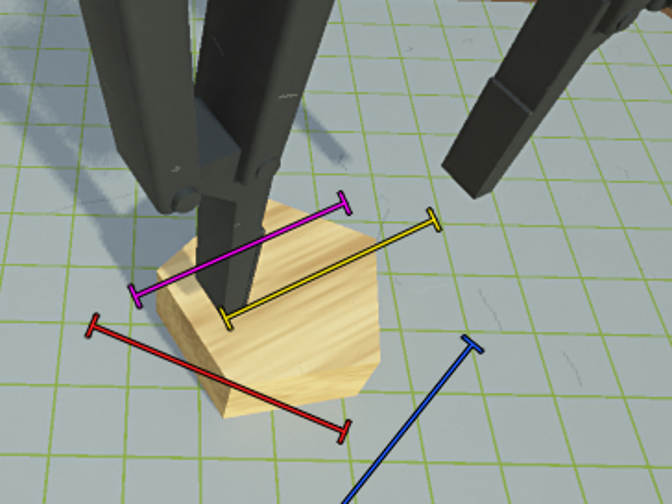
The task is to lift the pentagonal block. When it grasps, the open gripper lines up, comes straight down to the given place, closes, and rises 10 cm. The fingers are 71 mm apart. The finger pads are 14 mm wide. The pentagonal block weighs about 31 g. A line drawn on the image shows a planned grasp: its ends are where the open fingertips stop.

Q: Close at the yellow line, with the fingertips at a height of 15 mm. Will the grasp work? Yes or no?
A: No
